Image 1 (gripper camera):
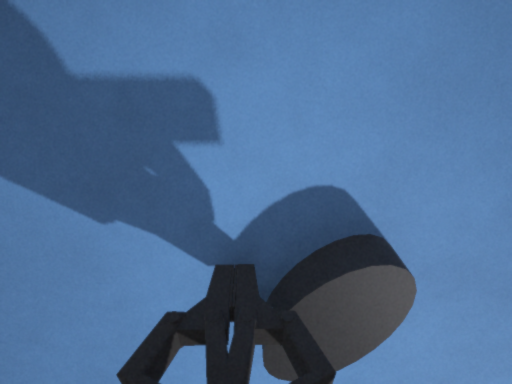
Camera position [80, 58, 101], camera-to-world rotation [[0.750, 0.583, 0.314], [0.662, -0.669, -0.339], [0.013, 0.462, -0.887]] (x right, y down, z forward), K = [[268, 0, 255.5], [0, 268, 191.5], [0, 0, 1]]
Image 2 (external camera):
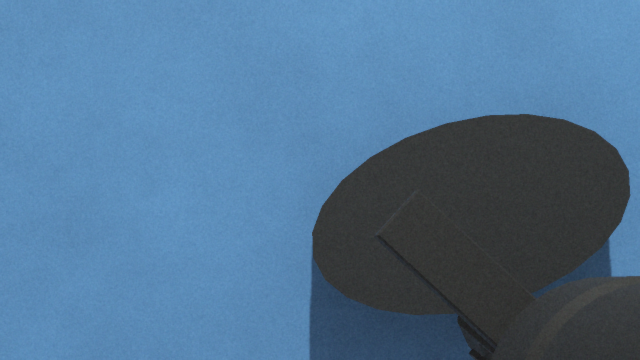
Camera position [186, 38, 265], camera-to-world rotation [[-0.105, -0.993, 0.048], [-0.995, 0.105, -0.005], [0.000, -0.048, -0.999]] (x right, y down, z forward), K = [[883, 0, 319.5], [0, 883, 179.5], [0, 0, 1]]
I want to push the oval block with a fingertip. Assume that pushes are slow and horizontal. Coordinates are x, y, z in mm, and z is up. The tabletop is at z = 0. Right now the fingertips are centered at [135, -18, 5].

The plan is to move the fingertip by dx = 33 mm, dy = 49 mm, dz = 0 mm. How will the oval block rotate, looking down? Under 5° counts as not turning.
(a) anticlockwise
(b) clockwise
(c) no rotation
b
